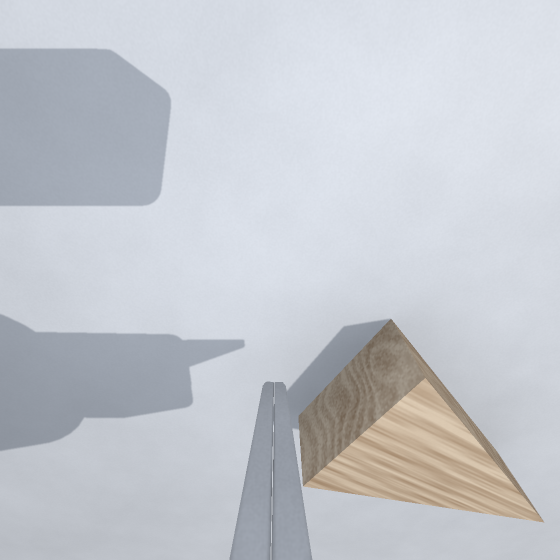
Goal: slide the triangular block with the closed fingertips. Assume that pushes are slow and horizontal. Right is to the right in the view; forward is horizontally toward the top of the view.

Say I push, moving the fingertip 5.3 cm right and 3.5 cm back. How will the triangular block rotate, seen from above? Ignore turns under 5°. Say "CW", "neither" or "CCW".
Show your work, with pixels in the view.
The push goes from (274, 385) to (417, 453).
In the view, it goes mostly right.
The center of mass is at (411, 432). Projected to the push's height, it's at (422, 455).
The push's line passes through the center of mass.
Pushing right, through the center of mass, slides it with almost no turn.
Answer: neither

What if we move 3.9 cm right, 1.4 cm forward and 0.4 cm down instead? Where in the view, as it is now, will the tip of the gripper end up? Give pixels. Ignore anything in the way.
(396, 344)

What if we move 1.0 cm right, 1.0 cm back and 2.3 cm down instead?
(299, 360)
